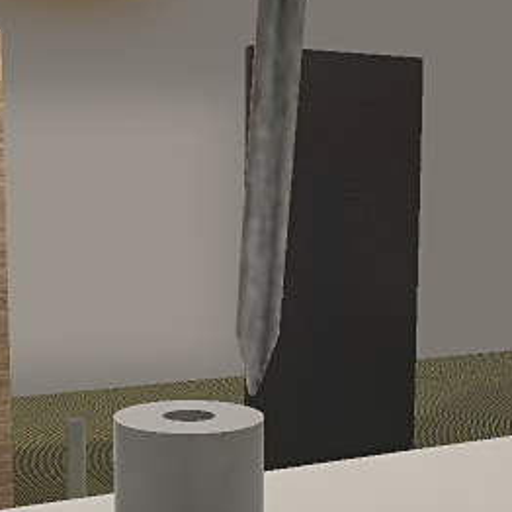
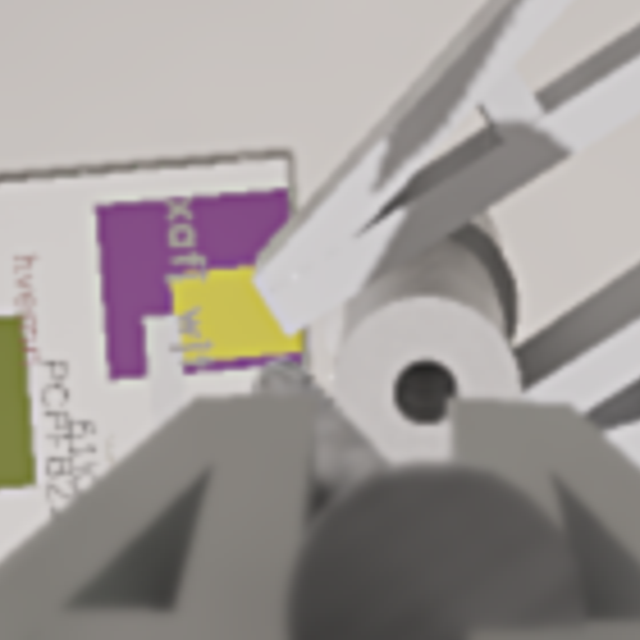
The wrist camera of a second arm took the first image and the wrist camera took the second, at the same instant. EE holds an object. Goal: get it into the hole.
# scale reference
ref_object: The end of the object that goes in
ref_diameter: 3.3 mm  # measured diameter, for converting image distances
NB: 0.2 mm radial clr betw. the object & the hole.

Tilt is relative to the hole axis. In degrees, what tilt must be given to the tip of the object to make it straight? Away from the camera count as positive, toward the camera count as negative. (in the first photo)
-10°
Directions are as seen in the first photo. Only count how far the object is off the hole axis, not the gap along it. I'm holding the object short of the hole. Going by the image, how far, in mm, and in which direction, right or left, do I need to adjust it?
5 mm, left
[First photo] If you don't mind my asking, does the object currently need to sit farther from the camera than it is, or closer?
closer
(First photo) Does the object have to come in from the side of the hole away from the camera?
Yes
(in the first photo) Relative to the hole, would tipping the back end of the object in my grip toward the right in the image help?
No
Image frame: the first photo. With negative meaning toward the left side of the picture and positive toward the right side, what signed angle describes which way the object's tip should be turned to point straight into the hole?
+3°
